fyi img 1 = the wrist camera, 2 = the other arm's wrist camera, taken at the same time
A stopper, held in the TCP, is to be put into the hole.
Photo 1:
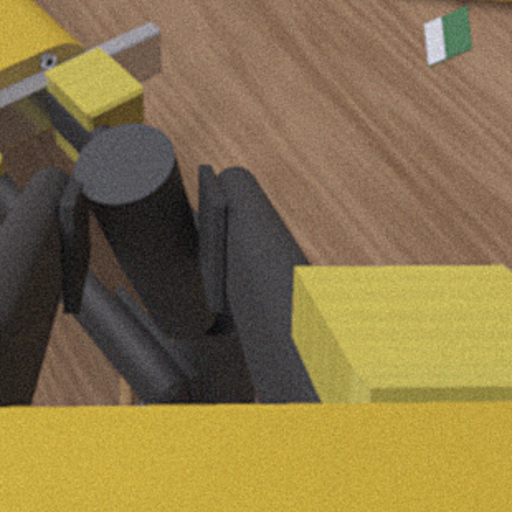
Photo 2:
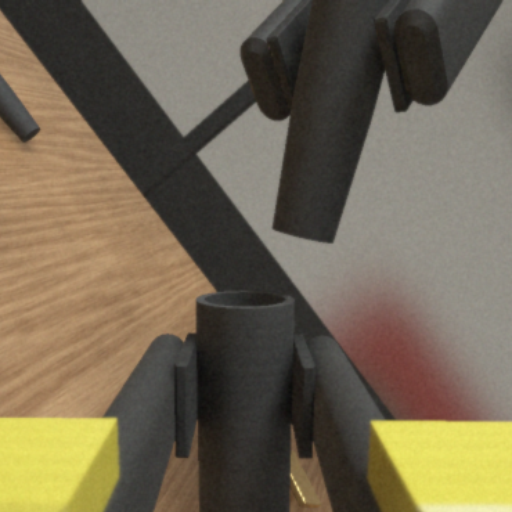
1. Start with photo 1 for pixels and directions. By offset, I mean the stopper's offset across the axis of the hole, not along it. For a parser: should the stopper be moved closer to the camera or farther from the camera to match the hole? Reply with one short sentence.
It should be moved farther from the camera.
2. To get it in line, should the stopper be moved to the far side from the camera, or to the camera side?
To the far side from the camera, 10 mm.
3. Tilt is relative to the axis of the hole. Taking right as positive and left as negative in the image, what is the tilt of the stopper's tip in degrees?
10°
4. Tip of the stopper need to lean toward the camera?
Yes
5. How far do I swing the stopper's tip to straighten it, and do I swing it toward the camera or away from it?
7°, toward the camera
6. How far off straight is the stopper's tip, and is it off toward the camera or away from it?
7°, away from the camera
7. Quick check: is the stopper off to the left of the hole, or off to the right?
It's off to the left.
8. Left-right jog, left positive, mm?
-6 mm
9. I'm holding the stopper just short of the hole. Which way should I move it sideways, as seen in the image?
Right.
